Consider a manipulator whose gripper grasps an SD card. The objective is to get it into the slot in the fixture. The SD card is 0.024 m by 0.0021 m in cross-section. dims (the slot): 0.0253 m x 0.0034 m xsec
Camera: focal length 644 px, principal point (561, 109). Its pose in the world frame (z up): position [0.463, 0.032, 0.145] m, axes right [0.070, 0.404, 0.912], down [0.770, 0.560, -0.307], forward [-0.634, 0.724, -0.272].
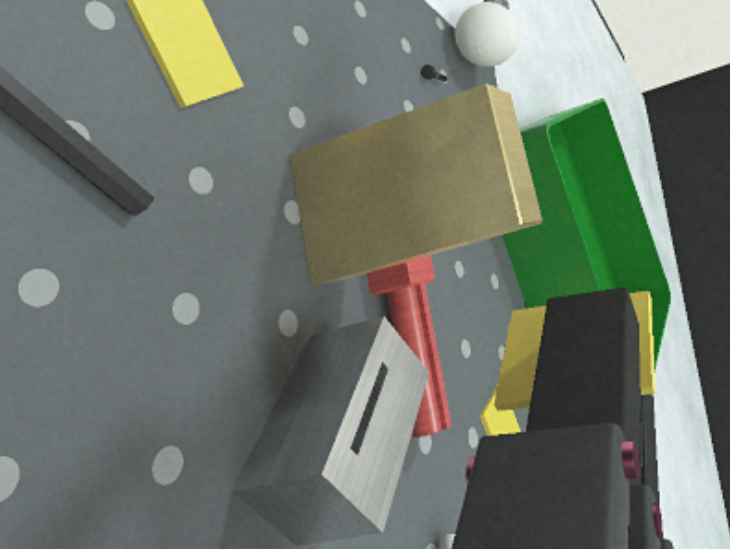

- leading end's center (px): (504, 357)
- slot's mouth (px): (370, 406)
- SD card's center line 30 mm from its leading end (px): (642, 339)
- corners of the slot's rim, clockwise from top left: (382, 361), (388, 369), (357, 456), (350, 448)
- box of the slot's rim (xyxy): [350, 361, 388, 456]
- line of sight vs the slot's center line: 53.2 deg
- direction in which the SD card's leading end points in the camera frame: [-0.96, 0.20, 0.21]
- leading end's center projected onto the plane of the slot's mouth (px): (307, 402)
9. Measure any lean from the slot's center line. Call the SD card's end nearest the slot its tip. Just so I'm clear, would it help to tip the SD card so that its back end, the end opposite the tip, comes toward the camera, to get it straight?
Yes
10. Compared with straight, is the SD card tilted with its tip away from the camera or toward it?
It's tilted with its tip toward the camera.
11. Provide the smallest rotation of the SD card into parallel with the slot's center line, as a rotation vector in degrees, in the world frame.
[7, -2, 0]
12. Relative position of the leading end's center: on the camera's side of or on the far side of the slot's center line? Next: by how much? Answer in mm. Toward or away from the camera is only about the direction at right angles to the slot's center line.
camera's side, 23.6 mm
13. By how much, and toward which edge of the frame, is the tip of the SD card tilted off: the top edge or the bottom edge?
4.6° toward the top edge
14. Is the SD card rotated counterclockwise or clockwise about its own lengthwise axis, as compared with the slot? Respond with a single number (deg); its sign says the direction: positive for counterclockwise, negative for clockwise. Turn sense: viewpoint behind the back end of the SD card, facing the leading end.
-1.1
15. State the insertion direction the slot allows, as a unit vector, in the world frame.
[0.00, 0.00, -1.00]
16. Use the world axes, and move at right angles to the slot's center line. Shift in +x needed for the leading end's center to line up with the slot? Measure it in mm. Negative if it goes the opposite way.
-4.3
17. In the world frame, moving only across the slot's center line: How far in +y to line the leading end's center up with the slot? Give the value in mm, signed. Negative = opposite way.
23.5
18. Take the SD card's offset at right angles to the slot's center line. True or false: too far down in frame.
False
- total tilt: 7.3 deg
